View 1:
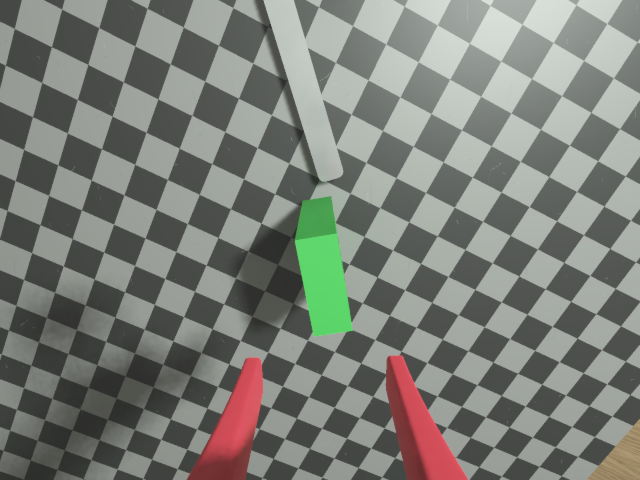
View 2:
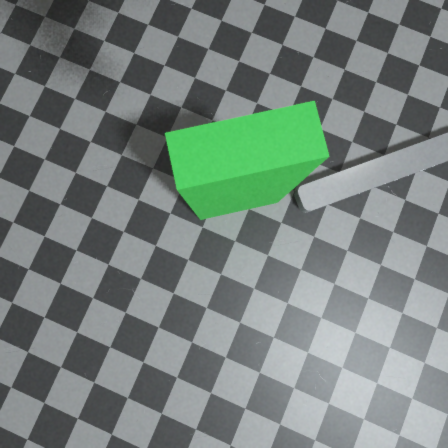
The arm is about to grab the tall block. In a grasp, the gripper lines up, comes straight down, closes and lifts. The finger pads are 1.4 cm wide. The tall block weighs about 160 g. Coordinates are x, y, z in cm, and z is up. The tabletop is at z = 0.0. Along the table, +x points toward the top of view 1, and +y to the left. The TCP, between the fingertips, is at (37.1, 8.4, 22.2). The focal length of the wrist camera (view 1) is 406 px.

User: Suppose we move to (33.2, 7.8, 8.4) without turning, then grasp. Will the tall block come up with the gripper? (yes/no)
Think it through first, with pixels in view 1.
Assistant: Open fingertips: (300, 300) and (360, 299)
Their height above the table: 8.4 cm
Way in: clear.
The fingers overlap it by 3.0 cm from their tips.
Width at the pads: 2.6 cm
Once gripped, the pads press on it about 5° from head-on.
Weight: about 160 g
Center of mass: (323, 255), 2.3 cm horizontally from the middle of where it's gripped
The pads can hold that.
Answer: yes

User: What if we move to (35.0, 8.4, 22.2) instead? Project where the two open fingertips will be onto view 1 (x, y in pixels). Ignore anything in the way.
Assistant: (264, 425) and (383, 423)

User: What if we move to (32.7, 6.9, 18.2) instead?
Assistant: (312, 402) and (401, 401)

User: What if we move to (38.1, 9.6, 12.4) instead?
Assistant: (265, 250) and (338, 249)

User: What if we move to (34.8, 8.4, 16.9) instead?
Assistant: (279, 347) and (366, 346)

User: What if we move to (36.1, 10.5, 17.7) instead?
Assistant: (229, 331) and (321, 329)

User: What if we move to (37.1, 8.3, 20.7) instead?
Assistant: (272, 348) and (383, 346)

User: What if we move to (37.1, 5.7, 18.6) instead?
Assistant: (338, 321) and (436, 319)
